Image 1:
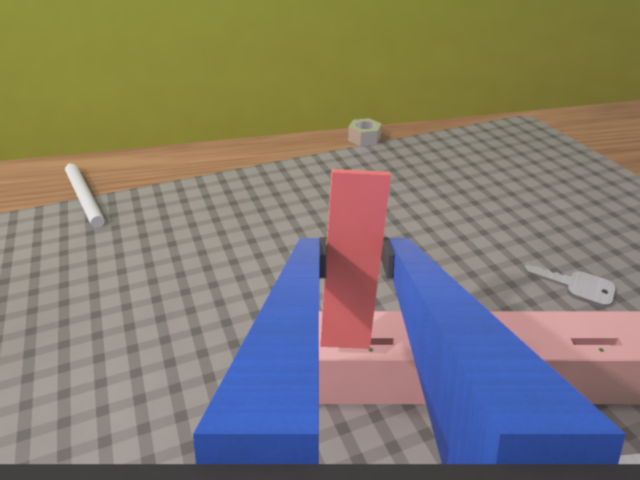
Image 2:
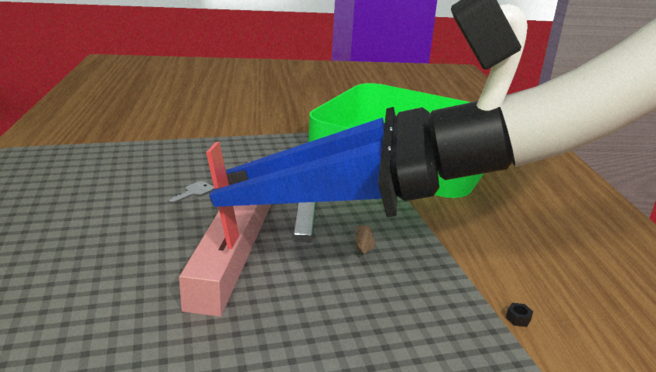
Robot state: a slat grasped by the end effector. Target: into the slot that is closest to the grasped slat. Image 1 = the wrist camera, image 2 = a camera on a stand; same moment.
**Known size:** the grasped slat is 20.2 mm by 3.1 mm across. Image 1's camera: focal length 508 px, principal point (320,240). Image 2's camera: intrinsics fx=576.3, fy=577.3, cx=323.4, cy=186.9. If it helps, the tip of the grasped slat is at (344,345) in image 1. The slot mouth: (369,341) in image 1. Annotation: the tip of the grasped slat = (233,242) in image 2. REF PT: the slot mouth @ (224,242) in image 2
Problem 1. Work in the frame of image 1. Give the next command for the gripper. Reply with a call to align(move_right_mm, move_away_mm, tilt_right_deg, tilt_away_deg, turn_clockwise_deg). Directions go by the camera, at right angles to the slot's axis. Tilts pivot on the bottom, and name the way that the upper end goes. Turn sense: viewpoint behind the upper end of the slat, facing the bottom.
align(10.4, 11.8, -2, -11, 0)
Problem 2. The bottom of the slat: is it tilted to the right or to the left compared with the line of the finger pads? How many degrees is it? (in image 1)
left, 3°
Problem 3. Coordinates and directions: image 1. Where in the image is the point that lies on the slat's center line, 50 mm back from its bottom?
(355,236)
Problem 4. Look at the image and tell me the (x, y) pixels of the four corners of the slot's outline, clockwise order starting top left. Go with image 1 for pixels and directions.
(345,337), (393,337), (394,345), (345,344)
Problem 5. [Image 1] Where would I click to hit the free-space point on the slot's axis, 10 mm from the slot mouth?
(371,325)
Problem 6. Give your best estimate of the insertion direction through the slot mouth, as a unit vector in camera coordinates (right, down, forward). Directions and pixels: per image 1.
[0.00, 0.80, 0.60]
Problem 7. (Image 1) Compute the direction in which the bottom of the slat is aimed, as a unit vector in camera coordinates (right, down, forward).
[-0.05, 0.90, 0.44]
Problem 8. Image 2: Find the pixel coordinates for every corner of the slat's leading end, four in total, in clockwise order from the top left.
(235,236), (239,235), (232,249), (227,249)
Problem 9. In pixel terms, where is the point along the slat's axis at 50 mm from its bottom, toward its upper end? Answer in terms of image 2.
(220,179)
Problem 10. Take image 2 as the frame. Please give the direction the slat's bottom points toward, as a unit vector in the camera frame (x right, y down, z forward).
[0.13, 0.91, 0.38]
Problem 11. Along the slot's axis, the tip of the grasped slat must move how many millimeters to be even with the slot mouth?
9.2 mm
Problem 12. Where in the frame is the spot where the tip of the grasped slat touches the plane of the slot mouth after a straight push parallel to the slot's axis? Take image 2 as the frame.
(234,252)
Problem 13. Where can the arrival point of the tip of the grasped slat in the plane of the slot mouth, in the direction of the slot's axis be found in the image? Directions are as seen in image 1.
(344,360)
